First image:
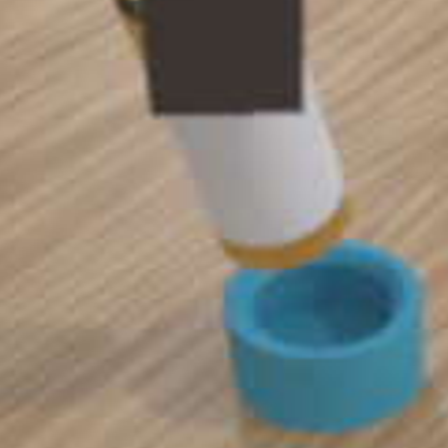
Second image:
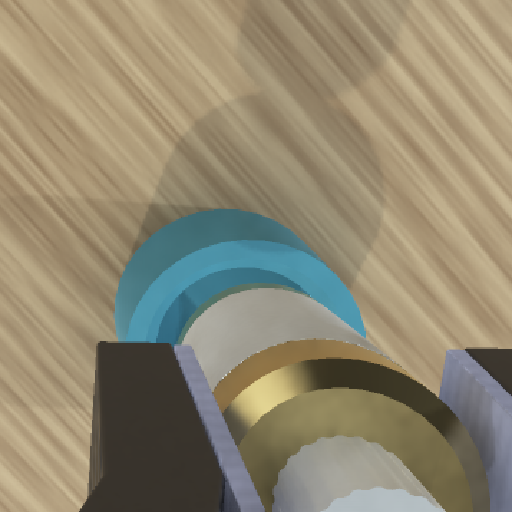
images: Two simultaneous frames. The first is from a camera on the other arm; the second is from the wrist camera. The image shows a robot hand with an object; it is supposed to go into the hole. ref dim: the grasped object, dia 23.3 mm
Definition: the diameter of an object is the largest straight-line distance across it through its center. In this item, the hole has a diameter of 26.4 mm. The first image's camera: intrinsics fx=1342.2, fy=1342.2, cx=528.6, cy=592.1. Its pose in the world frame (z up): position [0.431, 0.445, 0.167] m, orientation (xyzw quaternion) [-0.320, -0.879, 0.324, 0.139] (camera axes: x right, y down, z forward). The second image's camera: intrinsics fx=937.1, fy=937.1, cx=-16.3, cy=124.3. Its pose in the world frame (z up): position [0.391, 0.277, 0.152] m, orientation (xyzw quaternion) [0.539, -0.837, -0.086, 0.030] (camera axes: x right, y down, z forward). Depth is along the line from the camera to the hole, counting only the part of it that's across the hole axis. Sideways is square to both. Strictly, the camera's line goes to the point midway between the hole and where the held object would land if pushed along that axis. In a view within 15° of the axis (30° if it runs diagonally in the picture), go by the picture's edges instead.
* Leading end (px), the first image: (287, 229)
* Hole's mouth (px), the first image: (322, 296)
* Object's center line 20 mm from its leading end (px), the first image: (252, 136)
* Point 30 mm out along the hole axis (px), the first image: (308, 146)
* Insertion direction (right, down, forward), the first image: [-0.04, 0.66, 0.75]
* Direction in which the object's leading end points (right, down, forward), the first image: [0.13, 0.52, 0.84]
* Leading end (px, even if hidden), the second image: (261, 367)
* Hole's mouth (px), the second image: (245, 354)
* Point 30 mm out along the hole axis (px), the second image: (302, 459)
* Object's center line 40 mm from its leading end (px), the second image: (321, 466)
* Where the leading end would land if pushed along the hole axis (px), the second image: (235, 322)
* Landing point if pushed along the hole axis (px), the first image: (295, 305)
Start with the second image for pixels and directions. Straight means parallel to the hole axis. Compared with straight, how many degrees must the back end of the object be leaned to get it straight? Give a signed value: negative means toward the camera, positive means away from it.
+13°
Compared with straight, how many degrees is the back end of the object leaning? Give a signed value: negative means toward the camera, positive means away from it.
-13°
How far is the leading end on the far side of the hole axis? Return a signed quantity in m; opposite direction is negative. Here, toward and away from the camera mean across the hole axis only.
-0.0054
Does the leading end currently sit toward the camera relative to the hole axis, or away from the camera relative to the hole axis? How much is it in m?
Toward, 0.0054 m
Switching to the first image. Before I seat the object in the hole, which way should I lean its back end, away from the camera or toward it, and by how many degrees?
Away from the camera, by 8 degrees.
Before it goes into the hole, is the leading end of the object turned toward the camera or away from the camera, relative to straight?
away
